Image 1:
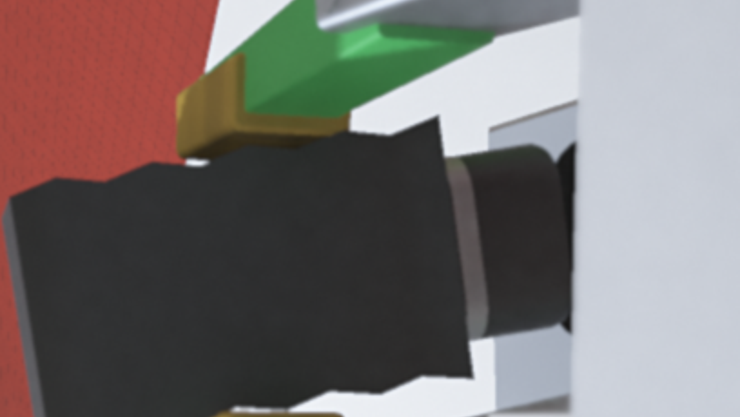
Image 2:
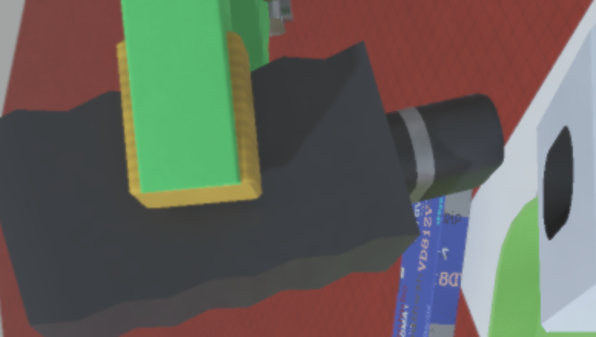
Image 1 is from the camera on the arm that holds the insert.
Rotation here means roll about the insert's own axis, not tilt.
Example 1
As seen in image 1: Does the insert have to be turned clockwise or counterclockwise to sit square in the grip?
Counterclockwise

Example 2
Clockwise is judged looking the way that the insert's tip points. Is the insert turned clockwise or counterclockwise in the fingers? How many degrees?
Clockwise, 3°

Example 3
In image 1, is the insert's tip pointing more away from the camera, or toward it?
Away

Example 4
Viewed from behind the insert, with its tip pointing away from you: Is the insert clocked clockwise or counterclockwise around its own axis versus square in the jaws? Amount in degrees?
Clockwise, 3°

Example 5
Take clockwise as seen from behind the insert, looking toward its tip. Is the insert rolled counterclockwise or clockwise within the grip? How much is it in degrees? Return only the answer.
Clockwise, 3°
